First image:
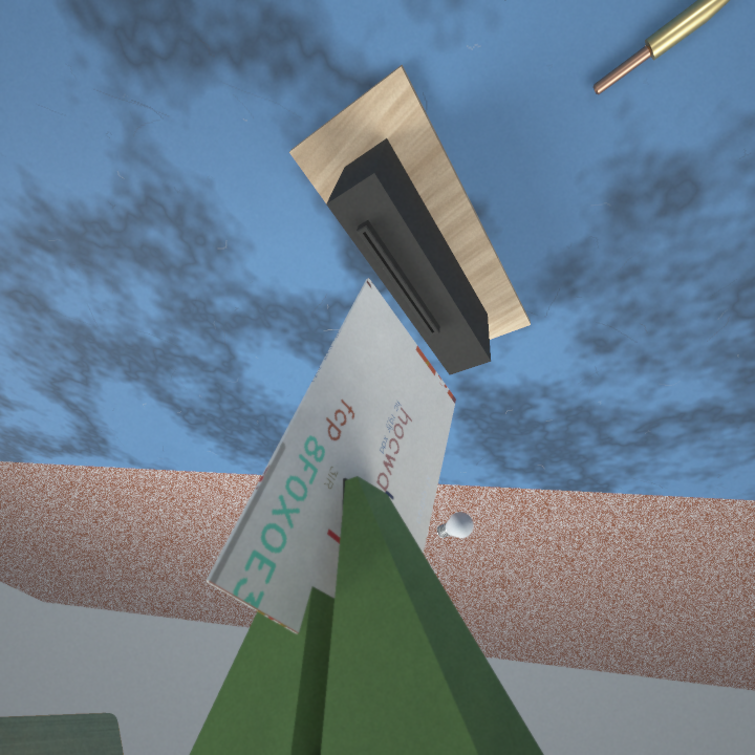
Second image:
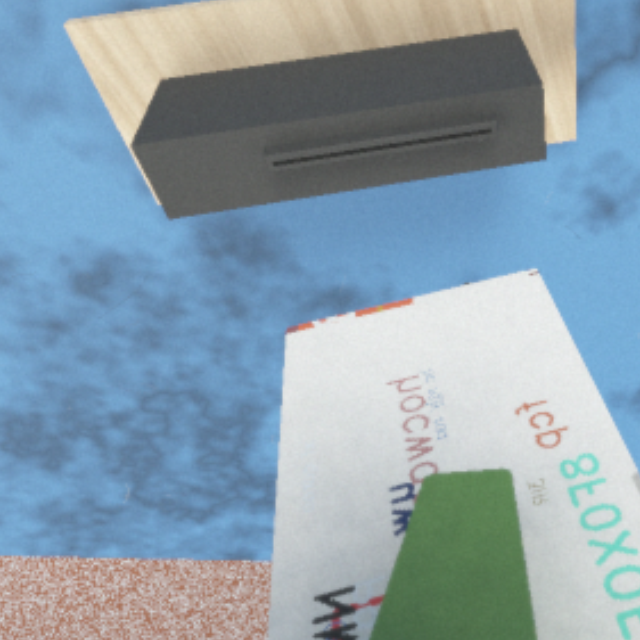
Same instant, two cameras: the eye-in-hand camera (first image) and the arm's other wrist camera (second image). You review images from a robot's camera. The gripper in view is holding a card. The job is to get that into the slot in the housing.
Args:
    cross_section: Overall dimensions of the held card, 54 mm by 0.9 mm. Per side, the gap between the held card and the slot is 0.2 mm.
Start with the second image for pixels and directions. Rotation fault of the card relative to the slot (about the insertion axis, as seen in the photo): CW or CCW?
CCW
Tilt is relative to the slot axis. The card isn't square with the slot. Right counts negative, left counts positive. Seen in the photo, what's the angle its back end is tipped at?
-3°
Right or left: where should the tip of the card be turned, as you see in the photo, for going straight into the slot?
right
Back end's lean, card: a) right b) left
a
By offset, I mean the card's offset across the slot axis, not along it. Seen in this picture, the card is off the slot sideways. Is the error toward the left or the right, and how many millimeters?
Toward the right, 4.0 mm
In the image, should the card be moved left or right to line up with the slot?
Left
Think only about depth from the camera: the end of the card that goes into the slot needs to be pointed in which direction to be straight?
Toward the camera
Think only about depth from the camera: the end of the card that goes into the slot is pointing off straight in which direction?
Away from the camera
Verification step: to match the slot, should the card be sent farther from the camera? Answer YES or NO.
NO
